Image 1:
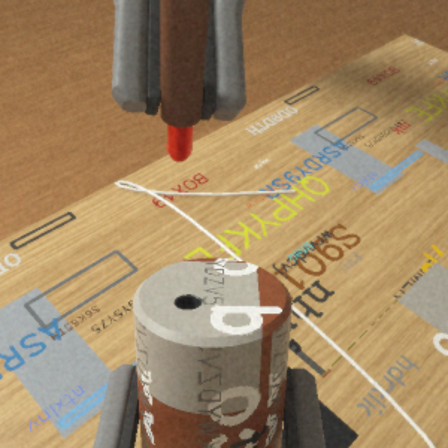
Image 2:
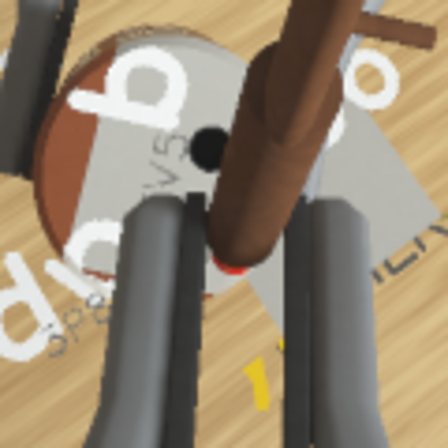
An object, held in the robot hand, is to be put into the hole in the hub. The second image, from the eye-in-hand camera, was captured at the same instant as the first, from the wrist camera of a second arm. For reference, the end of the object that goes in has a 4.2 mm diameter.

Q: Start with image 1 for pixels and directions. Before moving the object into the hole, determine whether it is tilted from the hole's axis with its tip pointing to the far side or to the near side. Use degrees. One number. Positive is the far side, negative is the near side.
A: 24
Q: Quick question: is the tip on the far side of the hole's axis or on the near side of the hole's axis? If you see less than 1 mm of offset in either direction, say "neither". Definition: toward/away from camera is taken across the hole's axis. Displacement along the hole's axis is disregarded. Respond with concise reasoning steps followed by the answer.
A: Tip at (179, 156), hole at (188, 302)
Gap along the axis ≈ 24.4 mm
Pushed straight in, it lands at (181, 284)
Its miss has a component of 18.1 px to the far side
Scale that way ≈ 2.99 px/mm
Offset = 18.1 / 2.99 = 6.1 mm
Answer: far side
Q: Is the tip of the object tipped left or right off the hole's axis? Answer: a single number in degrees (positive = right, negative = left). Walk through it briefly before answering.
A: Tip at (179, 156)
20 mm back along its center line: (183, 48)
If it were straight, that would be at (177, 29)
The difference has a component of 6.2 px right
At about 6.94 px/mm, that's 6.2 / 6.94 = 0.9 mm
Its tail end leans asin(0.9 / 20) = 3° that way, so its tip points left
Answer: -3
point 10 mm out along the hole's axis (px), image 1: (187, 250)
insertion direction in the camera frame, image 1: [-0.02, 0.92, 0.39]
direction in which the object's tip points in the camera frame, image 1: [-0.10, 0.68, 0.73]
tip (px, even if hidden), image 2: (232, 254)
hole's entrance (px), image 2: (211, 148)
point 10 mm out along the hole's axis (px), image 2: (217, 161)
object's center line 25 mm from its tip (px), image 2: (263, 171)
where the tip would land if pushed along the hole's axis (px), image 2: (213, 208)
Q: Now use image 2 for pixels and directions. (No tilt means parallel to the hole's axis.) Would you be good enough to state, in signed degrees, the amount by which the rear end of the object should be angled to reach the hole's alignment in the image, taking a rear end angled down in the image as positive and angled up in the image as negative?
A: +24°
